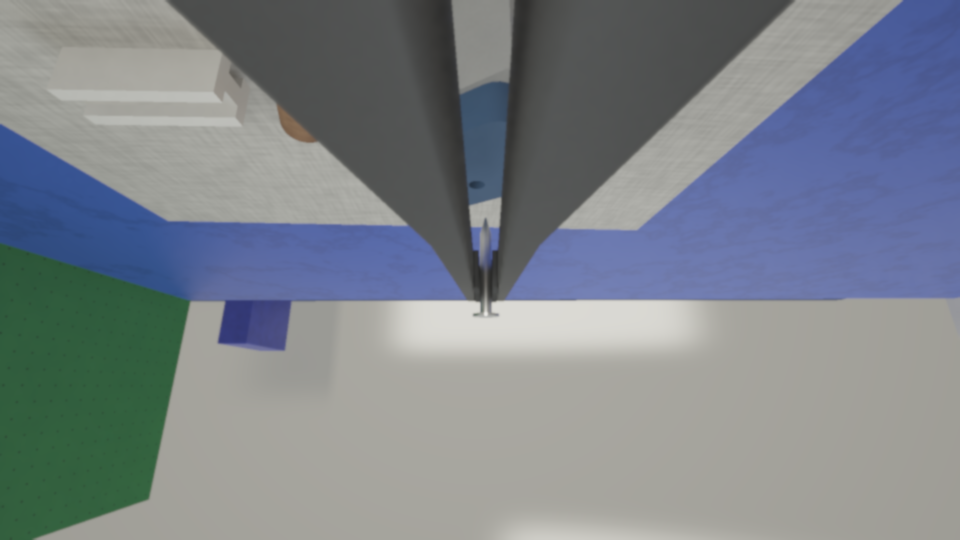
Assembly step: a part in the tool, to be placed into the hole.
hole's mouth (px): [476, 184]
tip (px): [485, 217]
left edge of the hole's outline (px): [468, 185]
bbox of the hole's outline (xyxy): [468, 180, 484, 188]
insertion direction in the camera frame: [0.00, -0.96, 0.28]
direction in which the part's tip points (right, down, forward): [0.00, -0.98, 0.20]
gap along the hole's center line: 12 mm
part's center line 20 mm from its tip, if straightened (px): [486, 271]
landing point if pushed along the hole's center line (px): [485, 188]
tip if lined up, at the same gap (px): [476, 214]

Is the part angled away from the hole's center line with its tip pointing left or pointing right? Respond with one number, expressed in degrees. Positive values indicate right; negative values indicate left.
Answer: 0

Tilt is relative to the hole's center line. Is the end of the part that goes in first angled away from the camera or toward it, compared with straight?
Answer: toward

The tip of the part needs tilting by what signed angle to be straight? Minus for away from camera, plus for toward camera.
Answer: -5°

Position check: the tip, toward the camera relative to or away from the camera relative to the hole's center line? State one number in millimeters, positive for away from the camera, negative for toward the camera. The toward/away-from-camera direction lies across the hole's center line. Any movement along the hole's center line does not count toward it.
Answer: +3

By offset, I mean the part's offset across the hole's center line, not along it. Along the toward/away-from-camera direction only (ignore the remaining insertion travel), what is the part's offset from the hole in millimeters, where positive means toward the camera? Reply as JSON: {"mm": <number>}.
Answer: {"mm": -3}
